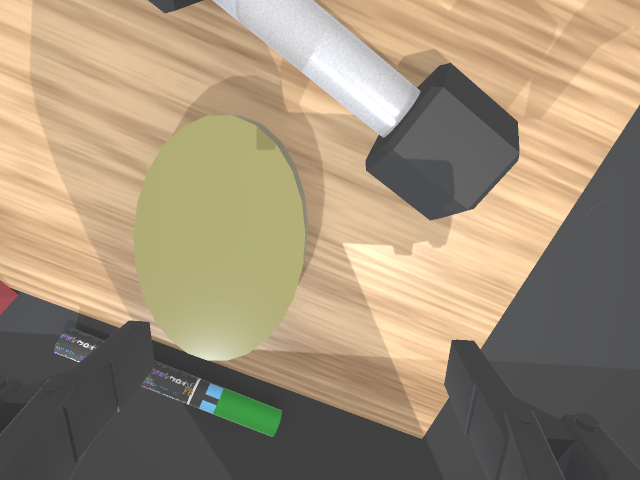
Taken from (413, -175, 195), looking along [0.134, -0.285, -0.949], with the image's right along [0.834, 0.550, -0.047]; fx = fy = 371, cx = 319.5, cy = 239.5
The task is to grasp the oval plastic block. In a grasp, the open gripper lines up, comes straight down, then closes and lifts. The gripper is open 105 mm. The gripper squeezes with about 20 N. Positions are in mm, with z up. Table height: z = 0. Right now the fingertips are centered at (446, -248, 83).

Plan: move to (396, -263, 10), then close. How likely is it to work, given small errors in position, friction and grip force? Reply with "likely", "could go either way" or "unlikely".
likely

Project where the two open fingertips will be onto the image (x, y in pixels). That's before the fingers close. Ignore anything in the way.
(121, 239) and (316, 249)

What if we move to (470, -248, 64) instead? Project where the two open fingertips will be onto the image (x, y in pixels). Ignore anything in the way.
(226, 347) and (481, 362)

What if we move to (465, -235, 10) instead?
(257, 266) and (453, 276)

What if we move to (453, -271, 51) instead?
(177, 346) and (406, 360)

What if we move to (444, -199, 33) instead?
(248, 201) and (484, 212)

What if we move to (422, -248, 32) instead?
(158, 258) and (377, 270)

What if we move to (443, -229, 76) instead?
(176, 290) and (470, 306)

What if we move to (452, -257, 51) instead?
(190, 323) and (424, 337)
